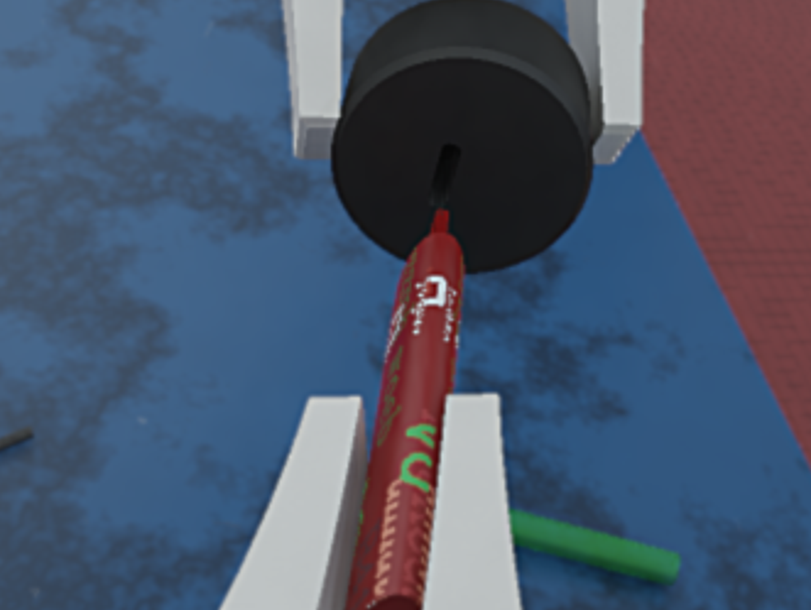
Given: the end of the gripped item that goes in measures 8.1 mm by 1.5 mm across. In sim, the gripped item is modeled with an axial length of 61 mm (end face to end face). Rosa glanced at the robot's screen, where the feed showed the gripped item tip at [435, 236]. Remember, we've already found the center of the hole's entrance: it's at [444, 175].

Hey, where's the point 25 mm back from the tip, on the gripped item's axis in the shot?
[418, 372]

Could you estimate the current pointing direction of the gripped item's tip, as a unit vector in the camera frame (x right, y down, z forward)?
[-0.01, -0.42, 0.91]

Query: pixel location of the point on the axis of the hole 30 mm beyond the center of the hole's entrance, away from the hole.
[425, 328]

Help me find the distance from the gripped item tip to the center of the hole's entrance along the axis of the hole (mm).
5.6

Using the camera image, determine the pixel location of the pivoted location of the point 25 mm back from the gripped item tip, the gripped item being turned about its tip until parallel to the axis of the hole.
[418, 372]

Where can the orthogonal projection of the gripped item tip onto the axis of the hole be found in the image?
[441, 200]

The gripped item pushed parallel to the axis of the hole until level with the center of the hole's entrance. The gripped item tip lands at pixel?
[439, 211]

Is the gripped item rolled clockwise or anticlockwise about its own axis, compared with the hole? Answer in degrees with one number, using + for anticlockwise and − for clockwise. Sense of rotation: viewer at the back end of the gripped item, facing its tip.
1

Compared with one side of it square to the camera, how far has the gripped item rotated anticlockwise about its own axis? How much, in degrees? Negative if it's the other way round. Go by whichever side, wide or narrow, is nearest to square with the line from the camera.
-6

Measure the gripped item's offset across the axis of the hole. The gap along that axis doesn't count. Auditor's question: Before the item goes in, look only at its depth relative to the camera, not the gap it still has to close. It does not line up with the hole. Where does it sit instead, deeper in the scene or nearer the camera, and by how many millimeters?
Deeper in the scene, 5.1 mm

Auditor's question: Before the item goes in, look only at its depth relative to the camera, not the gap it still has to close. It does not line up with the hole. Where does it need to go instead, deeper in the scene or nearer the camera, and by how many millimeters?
Nearer the camera, 5.1 mm

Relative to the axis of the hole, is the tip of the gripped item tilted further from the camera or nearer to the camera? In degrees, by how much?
0°

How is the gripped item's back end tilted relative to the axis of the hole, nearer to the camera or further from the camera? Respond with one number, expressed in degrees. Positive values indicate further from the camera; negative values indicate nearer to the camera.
0

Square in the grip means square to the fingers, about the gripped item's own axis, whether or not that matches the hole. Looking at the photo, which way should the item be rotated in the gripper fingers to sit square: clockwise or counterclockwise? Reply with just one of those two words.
counterclockwise

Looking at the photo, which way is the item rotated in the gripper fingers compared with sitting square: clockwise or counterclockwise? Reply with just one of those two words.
clockwise
